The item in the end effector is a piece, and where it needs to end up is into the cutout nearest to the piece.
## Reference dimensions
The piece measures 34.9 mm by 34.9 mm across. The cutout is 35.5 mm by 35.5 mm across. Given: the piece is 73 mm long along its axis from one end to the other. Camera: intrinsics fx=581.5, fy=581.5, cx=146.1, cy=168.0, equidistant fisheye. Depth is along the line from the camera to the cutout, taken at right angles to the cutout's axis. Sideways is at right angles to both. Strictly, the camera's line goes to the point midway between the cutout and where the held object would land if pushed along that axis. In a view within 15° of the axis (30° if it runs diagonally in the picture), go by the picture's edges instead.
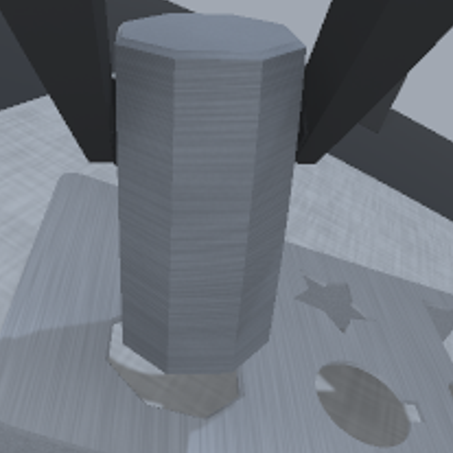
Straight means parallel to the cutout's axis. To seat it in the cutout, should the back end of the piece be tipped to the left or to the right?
right
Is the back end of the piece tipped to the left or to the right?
left
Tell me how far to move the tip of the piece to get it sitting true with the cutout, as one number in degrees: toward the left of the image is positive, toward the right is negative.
18.4°
